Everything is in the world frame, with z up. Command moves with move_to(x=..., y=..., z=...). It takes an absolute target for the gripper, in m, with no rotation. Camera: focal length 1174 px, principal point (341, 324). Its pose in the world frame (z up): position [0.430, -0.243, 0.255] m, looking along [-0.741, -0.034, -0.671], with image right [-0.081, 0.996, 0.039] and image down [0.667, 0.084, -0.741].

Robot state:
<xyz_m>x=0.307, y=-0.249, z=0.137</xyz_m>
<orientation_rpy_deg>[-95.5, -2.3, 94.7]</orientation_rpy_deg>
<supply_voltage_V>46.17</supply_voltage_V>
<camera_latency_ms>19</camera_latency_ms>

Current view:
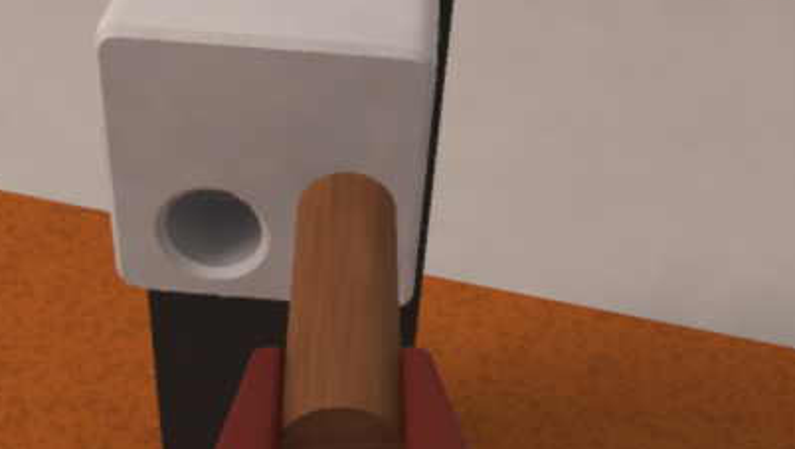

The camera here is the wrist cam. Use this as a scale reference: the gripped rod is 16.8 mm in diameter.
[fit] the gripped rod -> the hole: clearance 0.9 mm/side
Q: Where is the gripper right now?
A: x=0.307, y=-0.249, z=0.137
